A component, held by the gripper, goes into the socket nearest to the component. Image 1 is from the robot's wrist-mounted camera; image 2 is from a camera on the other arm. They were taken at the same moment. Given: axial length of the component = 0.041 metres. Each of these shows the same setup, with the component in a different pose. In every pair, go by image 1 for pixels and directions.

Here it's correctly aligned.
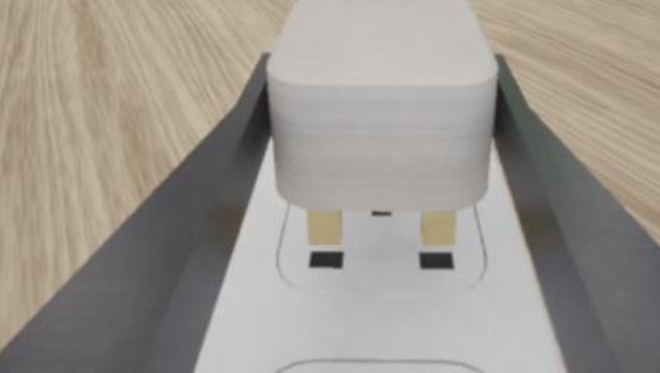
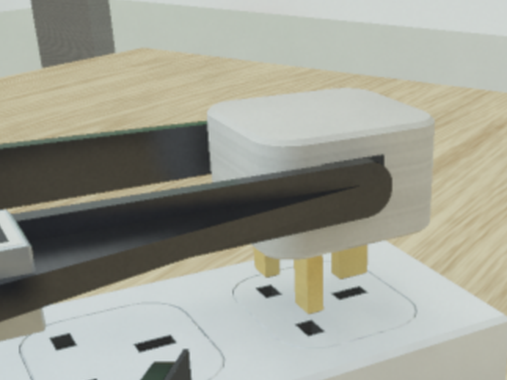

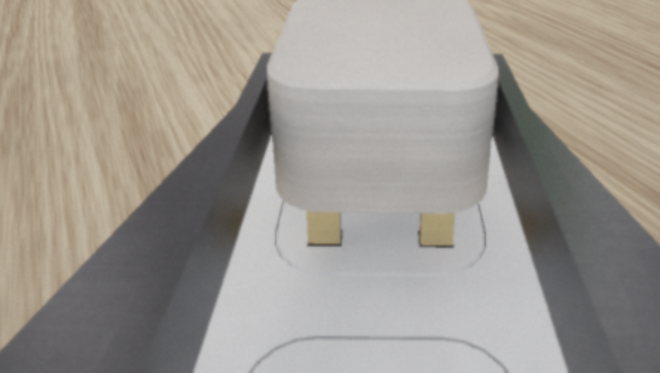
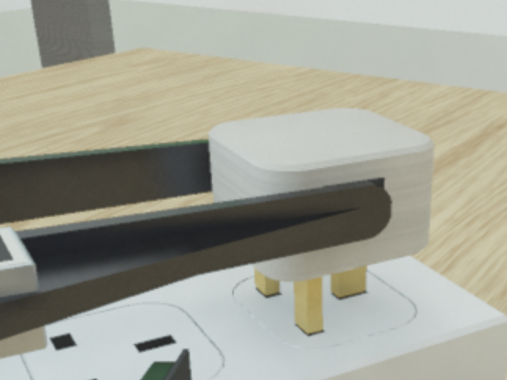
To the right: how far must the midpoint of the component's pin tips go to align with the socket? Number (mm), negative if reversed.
0.0
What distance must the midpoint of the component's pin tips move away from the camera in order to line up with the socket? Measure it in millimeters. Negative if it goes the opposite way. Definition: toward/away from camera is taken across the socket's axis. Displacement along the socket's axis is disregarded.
0.3
